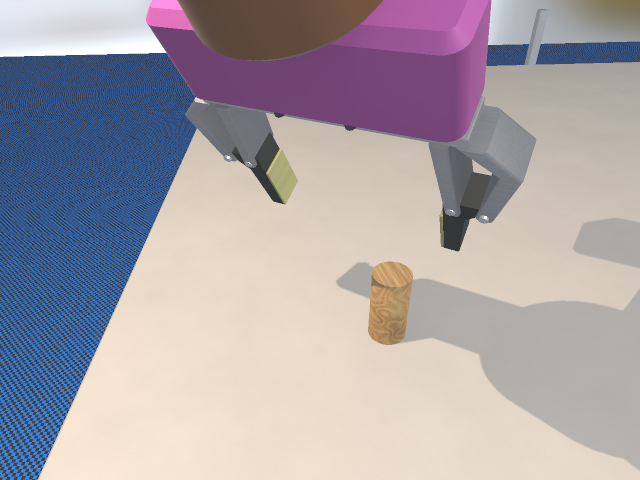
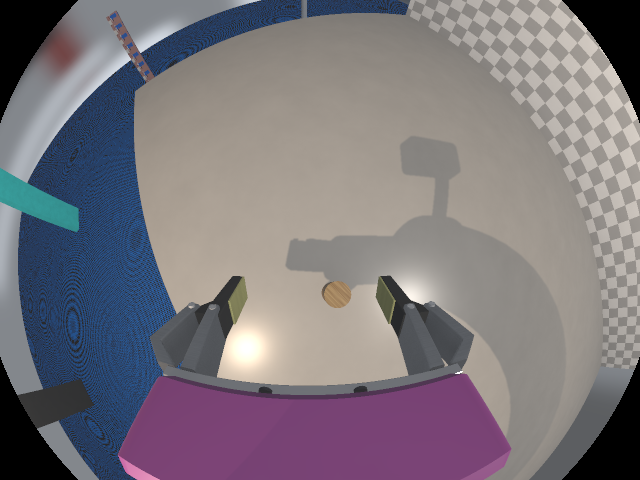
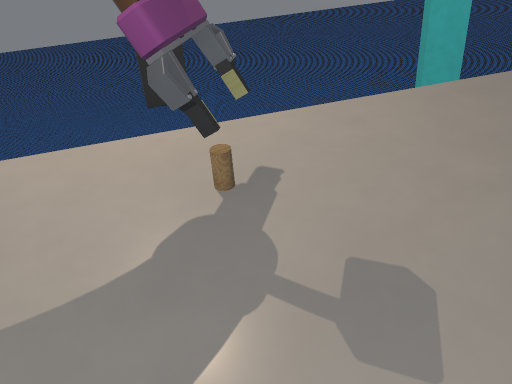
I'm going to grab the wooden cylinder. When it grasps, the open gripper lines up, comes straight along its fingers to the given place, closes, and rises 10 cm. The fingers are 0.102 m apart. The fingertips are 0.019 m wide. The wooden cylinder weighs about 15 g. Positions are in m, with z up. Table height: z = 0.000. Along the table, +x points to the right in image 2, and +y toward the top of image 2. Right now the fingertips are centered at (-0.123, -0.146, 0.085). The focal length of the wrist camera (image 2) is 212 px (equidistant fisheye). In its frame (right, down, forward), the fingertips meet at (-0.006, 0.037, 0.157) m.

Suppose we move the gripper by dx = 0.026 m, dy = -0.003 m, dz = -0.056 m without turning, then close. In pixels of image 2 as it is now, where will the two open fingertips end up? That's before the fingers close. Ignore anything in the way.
(287, 291) and (384, 289)

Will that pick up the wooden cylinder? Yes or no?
Yes

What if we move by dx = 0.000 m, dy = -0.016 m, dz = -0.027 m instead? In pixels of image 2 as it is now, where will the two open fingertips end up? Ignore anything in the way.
(255, 304) and (368, 303)

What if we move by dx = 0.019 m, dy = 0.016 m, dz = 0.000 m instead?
(270, 267) and (398, 266)

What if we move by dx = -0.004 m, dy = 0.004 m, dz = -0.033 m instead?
(253, 282) and (362, 282)

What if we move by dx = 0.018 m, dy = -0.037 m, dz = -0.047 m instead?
(278, 324) and (380, 321)

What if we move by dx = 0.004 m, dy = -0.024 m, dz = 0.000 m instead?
(250, 318) and (381, 316)

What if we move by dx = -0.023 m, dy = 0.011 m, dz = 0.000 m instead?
(220, 271) and (348, 273)

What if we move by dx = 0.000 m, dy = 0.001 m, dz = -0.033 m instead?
(256, 286) and (366, 286)

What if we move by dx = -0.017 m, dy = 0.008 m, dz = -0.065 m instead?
(249, 279) and (343, 279)
